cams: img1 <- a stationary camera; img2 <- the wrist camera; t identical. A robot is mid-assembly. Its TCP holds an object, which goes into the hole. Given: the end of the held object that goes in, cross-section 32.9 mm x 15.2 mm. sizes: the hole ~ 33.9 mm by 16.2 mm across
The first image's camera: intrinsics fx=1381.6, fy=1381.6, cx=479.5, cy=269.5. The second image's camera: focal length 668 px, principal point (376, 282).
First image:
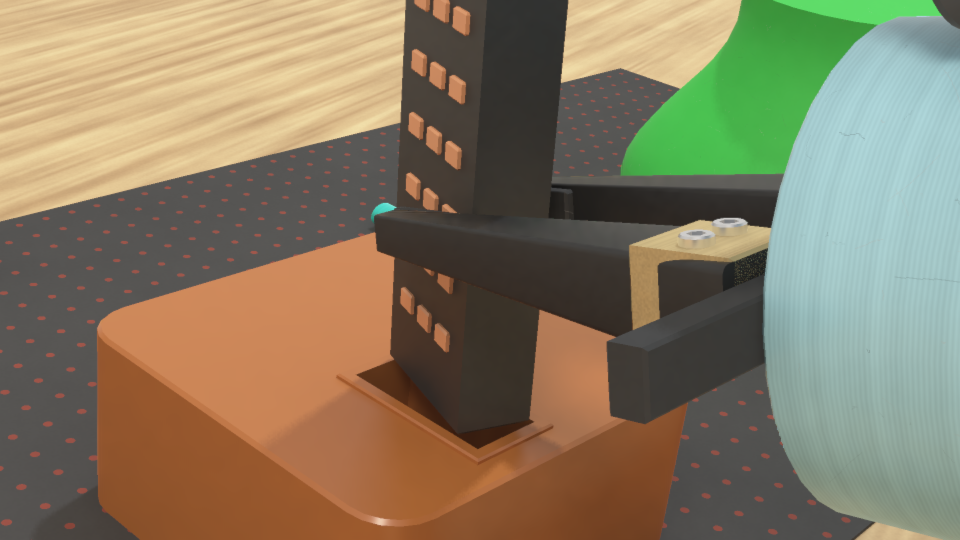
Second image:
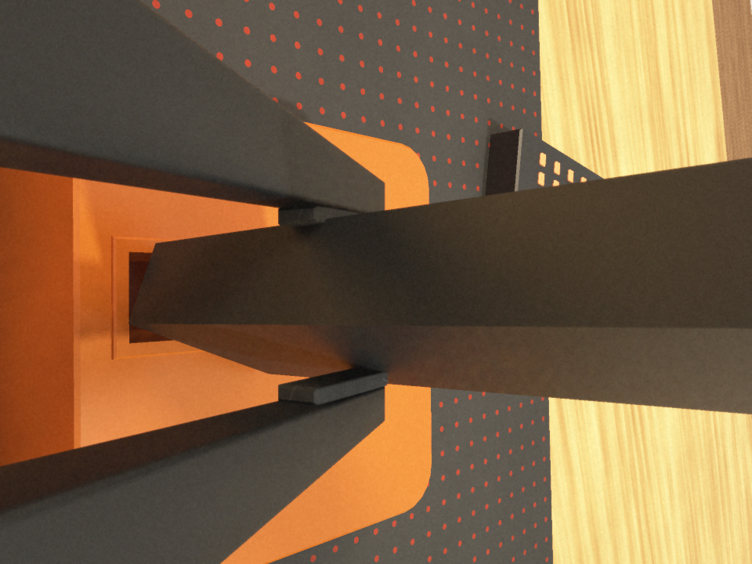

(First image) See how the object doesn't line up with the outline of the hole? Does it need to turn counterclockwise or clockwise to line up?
counterclockwise
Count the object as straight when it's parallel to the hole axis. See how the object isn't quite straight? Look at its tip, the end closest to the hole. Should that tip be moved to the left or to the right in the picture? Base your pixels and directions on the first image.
Left
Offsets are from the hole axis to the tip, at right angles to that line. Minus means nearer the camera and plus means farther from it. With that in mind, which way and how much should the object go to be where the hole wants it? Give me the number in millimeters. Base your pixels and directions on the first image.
-2.3 mm
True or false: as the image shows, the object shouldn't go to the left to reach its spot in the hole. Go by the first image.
False
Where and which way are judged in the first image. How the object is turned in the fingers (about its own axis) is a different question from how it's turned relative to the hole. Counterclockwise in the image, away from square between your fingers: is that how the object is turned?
No
